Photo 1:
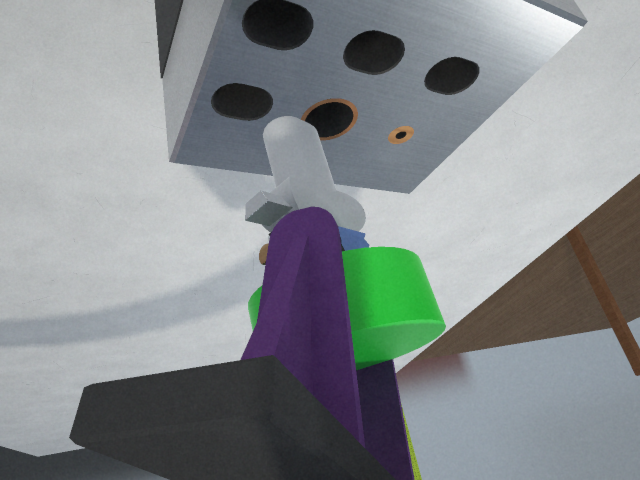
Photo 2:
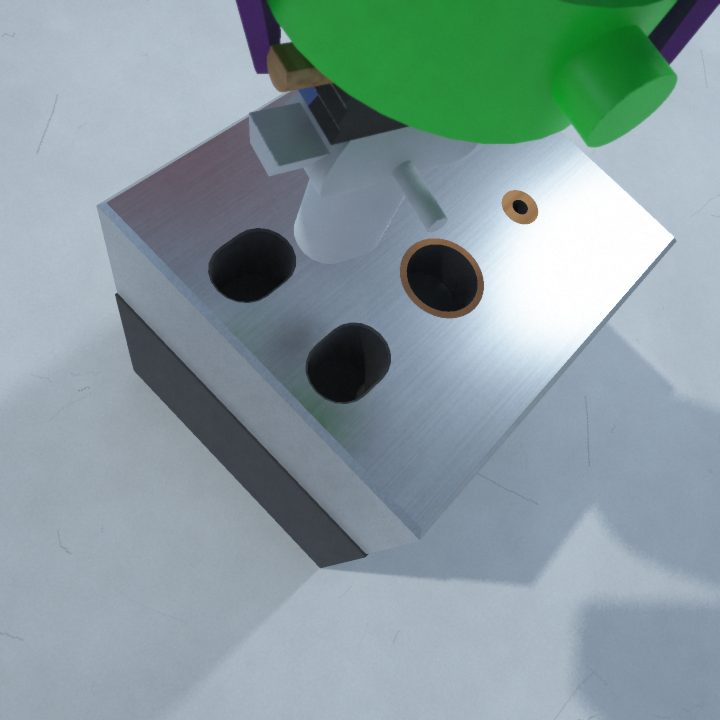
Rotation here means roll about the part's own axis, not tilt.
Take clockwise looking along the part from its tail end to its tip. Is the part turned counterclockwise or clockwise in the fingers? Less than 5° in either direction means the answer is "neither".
Counterclockwise
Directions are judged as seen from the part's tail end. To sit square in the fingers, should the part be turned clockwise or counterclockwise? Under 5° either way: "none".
Clockwise
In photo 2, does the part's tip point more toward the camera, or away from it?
Away
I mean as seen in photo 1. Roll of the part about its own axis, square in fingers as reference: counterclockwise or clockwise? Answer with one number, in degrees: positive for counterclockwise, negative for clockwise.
29
